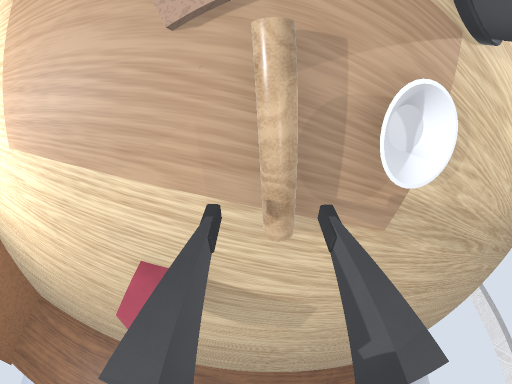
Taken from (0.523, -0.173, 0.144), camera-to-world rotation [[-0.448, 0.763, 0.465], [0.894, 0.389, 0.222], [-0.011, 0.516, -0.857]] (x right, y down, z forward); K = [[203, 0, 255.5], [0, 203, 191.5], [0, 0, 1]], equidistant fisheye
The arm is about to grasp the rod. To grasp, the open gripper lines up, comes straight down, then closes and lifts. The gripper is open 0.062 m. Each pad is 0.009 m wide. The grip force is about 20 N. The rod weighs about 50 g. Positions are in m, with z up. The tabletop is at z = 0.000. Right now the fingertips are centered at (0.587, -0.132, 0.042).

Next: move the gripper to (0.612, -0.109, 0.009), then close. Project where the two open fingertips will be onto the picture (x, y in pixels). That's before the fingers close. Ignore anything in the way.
(241, 219) and (313, 219)

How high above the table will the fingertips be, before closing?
0.009 m

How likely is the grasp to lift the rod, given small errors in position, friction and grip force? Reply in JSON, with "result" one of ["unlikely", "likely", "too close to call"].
{"result": "likely"}

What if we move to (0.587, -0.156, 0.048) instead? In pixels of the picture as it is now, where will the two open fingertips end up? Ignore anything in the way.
(183, 202) and (288, 203)

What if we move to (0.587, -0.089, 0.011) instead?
(276, 208) and (347, 208)
